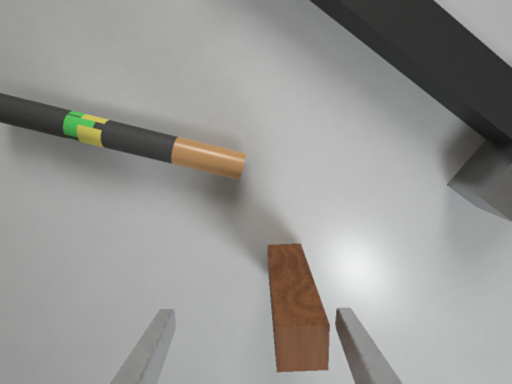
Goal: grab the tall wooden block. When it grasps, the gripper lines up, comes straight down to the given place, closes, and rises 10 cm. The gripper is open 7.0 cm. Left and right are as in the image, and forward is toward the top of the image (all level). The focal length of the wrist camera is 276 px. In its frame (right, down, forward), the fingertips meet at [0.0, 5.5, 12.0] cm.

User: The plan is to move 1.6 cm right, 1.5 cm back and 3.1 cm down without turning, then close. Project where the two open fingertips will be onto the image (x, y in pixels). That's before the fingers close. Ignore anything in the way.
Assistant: [222, 300] and [347, 299]

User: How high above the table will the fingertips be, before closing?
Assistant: 3.7 cm

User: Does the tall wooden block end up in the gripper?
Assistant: Yes.

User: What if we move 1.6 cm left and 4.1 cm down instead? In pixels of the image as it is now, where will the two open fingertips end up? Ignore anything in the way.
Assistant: [167, 267] and [288, 266]

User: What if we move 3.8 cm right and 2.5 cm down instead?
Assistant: [260, 283] and [394, 282]

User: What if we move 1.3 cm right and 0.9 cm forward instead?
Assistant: [203, 299] and [367, 298]

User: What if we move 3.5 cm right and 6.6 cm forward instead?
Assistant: [255, 168] and [444, 167]
